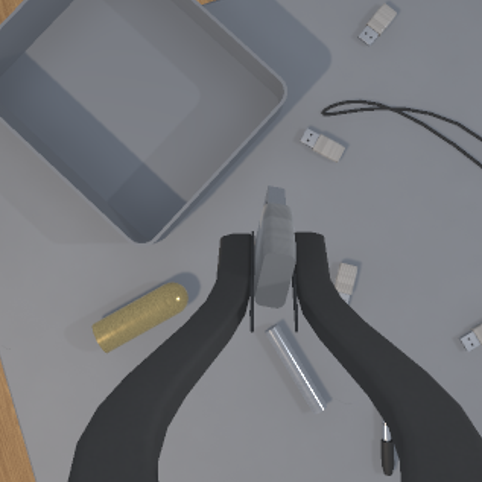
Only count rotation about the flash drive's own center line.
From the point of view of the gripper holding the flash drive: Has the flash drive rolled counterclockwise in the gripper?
no
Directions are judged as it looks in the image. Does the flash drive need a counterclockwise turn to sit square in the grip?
yes
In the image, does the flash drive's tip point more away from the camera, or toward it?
away
